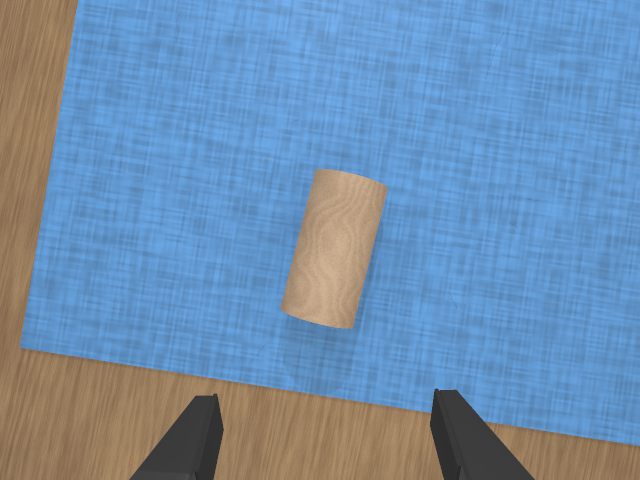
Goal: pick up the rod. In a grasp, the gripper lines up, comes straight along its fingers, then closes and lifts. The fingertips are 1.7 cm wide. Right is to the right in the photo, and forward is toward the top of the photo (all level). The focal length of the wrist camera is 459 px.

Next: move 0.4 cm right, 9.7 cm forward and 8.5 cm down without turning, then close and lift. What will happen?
It slips out as the fingers close.
